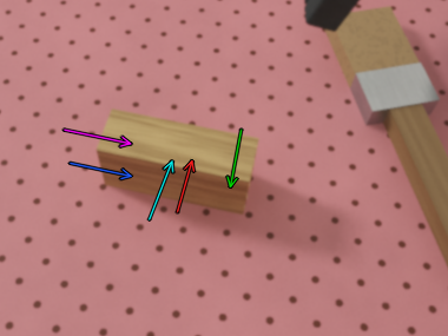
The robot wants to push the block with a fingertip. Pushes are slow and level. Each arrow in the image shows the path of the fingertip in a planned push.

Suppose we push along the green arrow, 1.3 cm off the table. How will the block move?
It slides, and turns clockwise by about 30° (seen from above).
